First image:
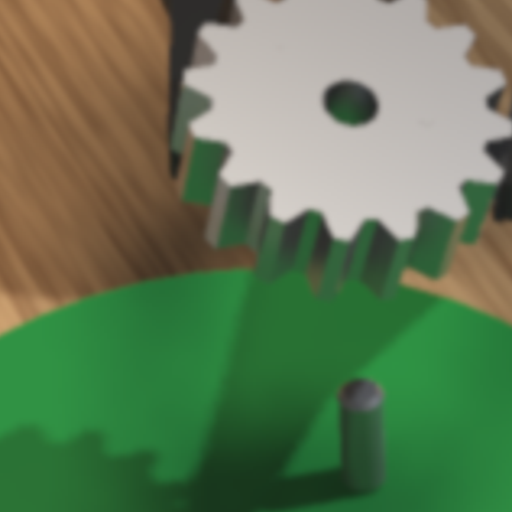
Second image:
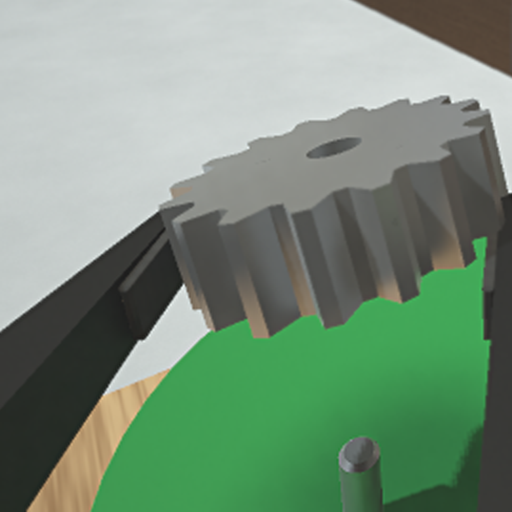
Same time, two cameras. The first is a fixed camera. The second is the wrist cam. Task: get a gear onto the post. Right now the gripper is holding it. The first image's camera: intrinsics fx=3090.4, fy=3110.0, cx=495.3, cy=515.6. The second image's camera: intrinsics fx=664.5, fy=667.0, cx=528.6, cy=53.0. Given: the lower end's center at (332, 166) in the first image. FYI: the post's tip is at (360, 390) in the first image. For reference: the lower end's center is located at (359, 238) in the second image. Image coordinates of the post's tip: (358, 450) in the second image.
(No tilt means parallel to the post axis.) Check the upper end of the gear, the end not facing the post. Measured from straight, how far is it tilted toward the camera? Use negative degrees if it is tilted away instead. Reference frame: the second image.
-12.4°
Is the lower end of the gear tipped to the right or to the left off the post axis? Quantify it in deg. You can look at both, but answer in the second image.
right, 10.6°
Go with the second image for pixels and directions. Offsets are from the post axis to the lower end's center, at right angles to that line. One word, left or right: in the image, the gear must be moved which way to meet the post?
left
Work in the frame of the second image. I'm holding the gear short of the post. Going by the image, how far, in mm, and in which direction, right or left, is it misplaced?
2 mm, right
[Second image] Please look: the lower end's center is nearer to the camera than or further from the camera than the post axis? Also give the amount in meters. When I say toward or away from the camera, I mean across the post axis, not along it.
nearer, 0.002 m
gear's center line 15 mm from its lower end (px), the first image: (350, 104)
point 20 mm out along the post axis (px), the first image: (356, 300)
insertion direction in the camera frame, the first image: [0.00, 0.67, 0.74]
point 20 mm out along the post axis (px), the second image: (352, 364)
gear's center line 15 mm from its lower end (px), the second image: (335, 149)
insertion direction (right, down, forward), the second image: [-0.03, 0.94, 0.34]
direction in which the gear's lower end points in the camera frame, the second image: [0.20, 0.96, 0.19]
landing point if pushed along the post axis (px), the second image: (373, 454)
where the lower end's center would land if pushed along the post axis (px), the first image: (343, 385)
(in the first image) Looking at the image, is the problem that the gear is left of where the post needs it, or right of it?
It's left of it.
